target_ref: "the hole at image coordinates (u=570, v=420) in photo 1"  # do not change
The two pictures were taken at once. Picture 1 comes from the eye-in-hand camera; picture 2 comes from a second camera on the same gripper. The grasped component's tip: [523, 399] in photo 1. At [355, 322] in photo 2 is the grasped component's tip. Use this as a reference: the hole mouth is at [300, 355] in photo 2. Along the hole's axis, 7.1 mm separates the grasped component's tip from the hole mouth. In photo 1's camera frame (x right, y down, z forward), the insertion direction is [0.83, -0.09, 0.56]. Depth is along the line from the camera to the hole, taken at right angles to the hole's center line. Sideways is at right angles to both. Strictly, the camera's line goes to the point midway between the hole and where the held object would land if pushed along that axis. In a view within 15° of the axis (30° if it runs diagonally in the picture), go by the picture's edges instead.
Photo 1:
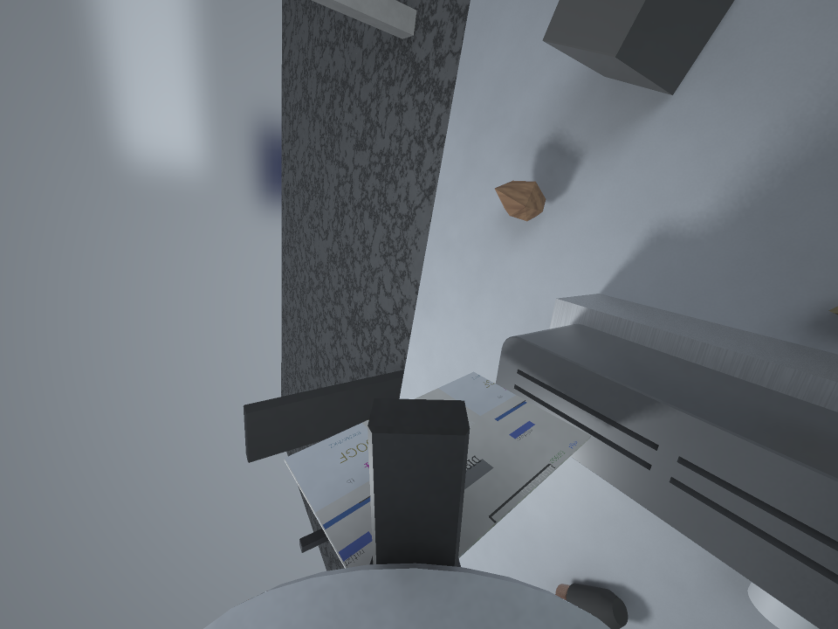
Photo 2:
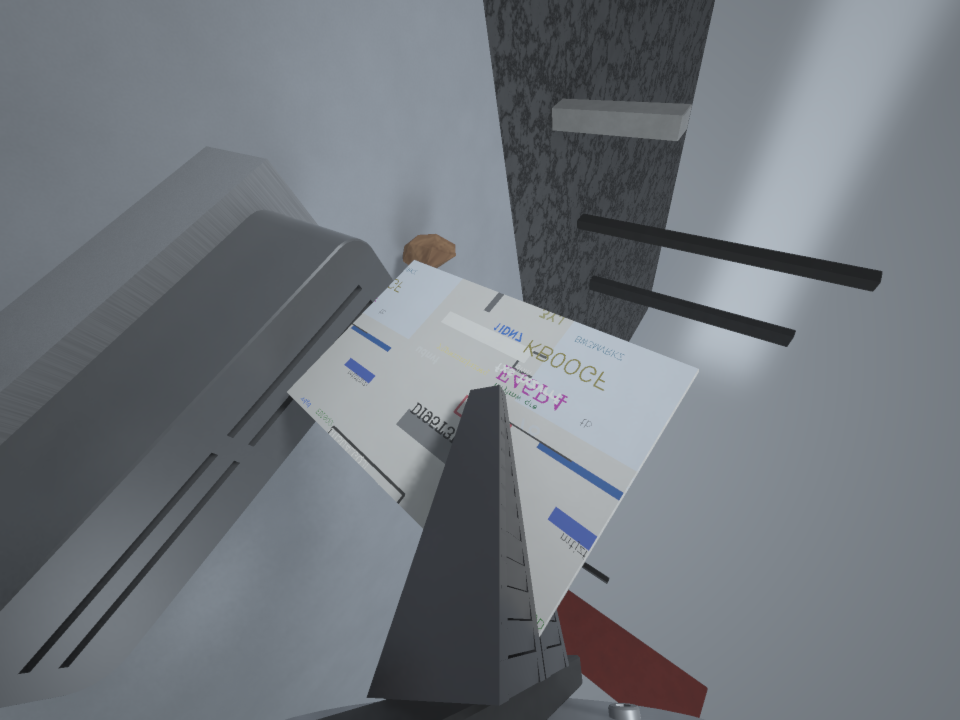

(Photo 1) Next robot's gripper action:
Swing the grasped component's tail end 7.5° toward the top of the picture, pivoting on its tip. Shift the grasped component 13.2 mm toward the bottom of the picture and 10.3 mm nearer to the camera. Then push it straight in.
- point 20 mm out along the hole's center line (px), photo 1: [537, 435]
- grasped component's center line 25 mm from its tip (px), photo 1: [482, 425]
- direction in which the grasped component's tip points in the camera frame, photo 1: [0.77, -0.20, 0.60]
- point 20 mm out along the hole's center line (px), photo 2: [344, 382]
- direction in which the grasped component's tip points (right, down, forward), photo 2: [-0.73, -0.38, 0.57]
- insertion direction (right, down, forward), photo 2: [-0.81, -0.36, 0.47]
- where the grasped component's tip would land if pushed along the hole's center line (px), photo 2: [339, 315]
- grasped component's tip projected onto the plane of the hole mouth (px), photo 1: [535, 395]
